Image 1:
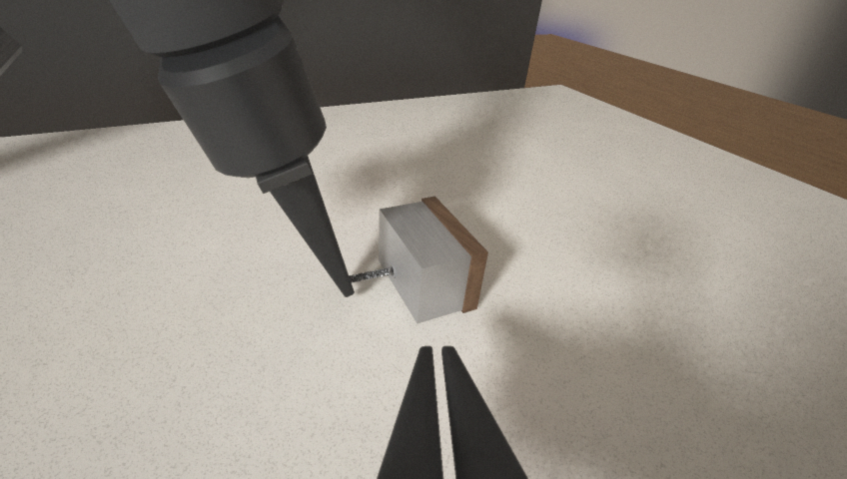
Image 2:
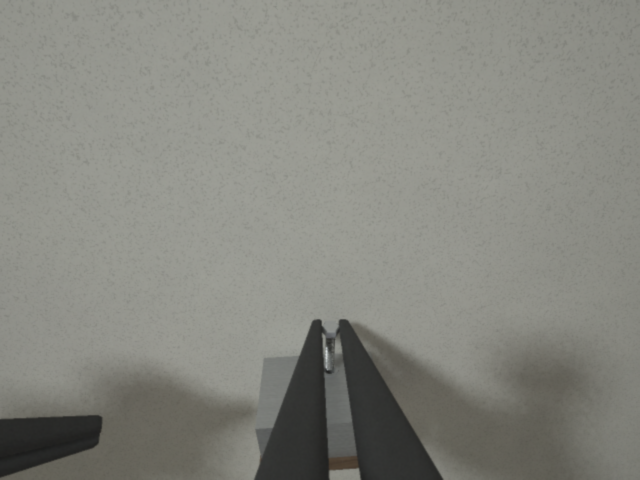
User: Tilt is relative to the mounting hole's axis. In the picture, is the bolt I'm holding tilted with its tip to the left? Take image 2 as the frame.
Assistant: Yes
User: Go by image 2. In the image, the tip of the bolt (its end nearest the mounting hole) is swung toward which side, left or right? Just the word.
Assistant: left
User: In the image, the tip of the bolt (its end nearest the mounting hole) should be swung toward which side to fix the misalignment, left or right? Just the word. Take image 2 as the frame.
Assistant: right
